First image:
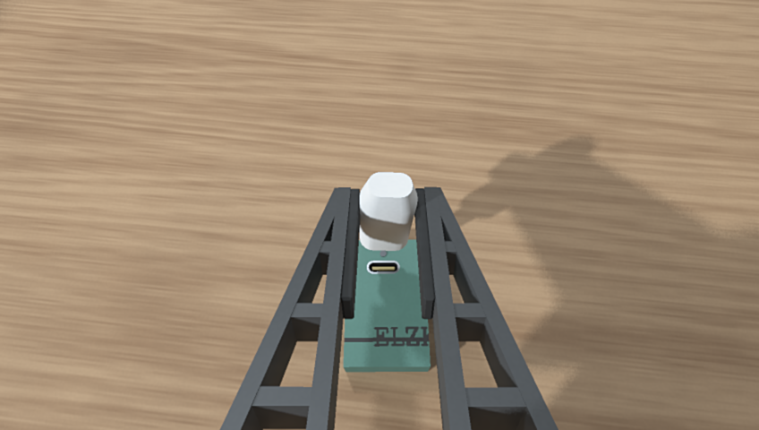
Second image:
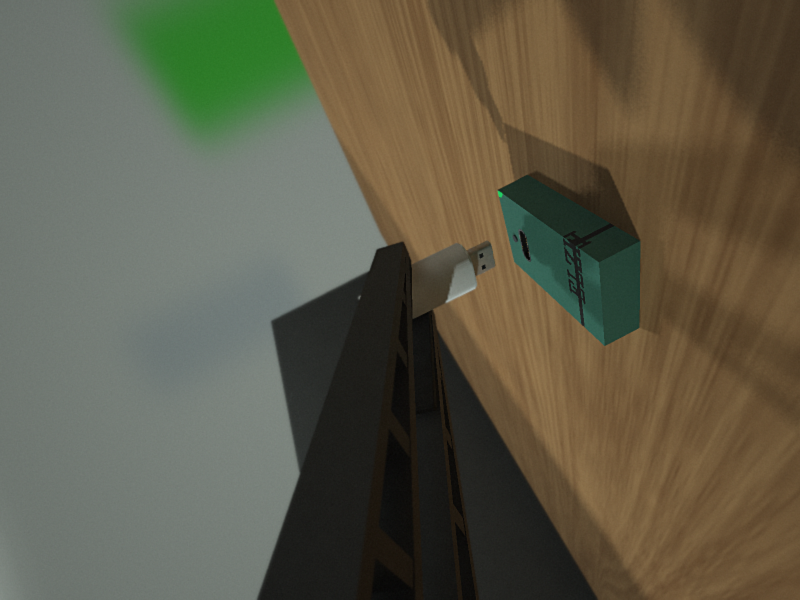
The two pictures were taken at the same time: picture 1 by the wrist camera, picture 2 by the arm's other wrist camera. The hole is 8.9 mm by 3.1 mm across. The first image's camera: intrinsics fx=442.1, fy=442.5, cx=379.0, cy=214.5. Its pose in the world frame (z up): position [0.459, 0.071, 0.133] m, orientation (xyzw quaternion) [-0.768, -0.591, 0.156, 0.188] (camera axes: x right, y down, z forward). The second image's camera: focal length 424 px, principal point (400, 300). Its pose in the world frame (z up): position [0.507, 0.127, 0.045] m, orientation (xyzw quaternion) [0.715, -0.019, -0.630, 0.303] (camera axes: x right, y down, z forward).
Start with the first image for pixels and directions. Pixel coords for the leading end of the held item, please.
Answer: (382, 246)
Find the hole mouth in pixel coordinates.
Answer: (383, 267)
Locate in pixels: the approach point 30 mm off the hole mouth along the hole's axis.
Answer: (381, 221)
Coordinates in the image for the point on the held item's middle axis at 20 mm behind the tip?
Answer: (386, 216)
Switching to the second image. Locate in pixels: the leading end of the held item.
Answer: (491, 253)
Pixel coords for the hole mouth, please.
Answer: (524, 245)
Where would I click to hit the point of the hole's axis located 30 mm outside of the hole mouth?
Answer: (418, 300)
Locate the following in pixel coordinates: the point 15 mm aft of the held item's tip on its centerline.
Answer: (439, 278)
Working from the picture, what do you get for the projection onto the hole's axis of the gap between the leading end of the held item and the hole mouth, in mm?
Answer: 7.7 mm
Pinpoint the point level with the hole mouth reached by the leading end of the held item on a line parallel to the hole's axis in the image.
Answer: (518, 240)
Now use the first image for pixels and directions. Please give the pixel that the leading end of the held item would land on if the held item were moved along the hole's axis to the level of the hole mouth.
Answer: (383, 256)
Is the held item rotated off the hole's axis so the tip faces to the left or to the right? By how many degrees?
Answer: left, 3 deg
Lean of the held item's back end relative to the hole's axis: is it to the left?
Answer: no
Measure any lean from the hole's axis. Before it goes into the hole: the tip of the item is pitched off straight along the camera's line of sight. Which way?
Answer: Away from the lens
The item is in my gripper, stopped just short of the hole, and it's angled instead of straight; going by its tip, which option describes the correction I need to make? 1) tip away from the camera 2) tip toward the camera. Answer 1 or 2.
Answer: 2
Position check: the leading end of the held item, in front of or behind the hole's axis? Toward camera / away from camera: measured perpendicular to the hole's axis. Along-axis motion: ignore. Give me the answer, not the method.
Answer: behind
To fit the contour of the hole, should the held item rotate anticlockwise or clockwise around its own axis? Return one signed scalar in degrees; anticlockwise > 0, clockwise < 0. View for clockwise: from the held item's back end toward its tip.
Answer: 0
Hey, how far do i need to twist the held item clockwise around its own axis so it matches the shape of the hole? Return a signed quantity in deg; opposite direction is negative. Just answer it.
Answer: 0
